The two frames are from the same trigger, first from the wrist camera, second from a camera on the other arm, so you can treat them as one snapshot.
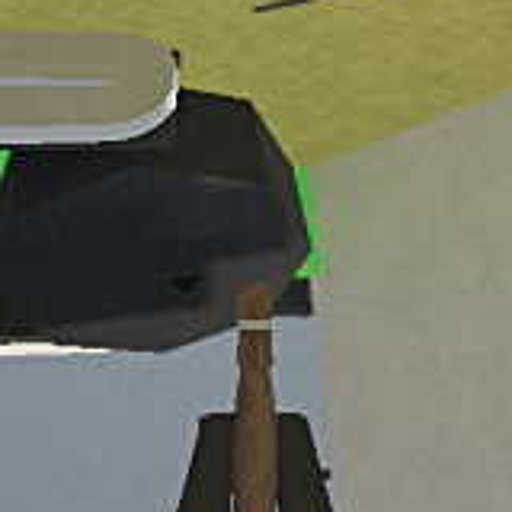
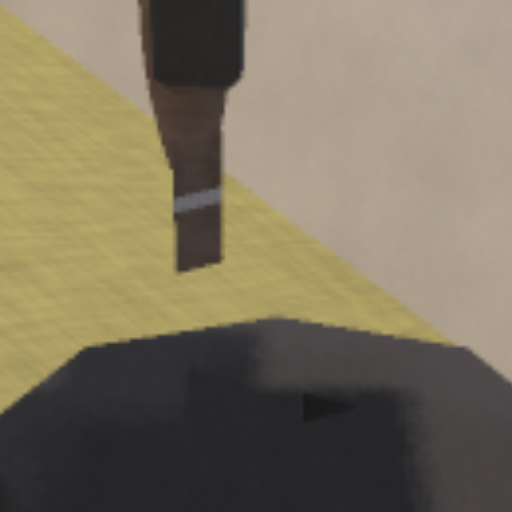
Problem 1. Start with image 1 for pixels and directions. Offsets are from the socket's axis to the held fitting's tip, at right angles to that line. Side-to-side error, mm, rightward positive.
9 mm
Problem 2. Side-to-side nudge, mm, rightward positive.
-9 mm
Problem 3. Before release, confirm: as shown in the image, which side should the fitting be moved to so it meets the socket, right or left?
Left
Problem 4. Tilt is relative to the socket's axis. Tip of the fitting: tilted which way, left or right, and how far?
9° to the right
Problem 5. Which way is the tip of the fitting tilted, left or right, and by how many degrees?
Right, 9 degrees
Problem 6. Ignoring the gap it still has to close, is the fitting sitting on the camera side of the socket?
Yes
